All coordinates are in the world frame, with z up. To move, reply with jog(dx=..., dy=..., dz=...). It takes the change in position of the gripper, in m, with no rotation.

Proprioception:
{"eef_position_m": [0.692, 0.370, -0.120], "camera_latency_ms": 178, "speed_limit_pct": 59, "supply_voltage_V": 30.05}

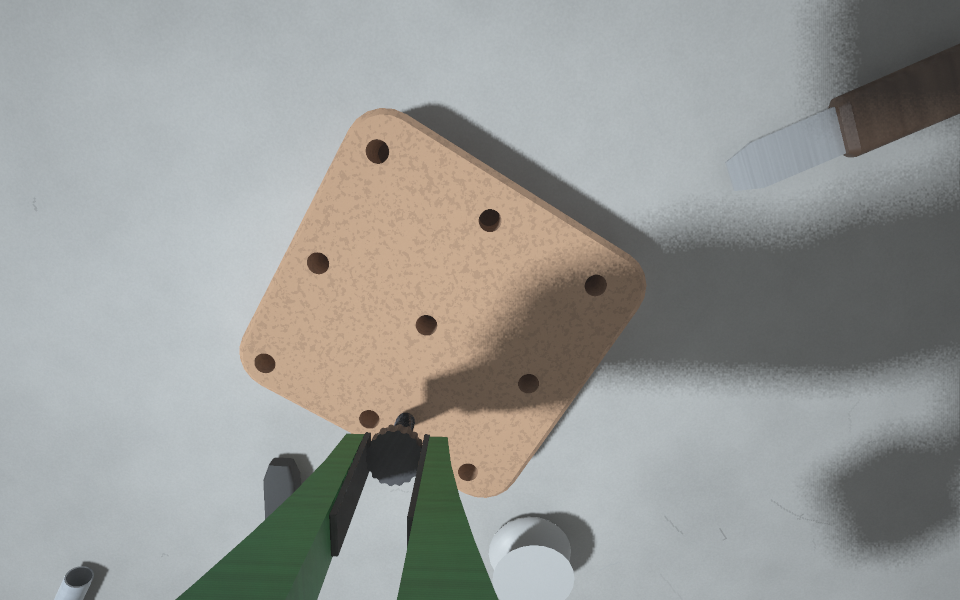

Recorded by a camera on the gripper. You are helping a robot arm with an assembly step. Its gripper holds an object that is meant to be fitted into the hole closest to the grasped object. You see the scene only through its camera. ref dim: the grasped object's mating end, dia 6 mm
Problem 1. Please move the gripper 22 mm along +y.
jog(dx=0.000, dy=0.022, dz=0.000)
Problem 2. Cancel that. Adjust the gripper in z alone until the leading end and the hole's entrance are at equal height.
jog(dx=0.000, dy=0.000, dz=-0.002)
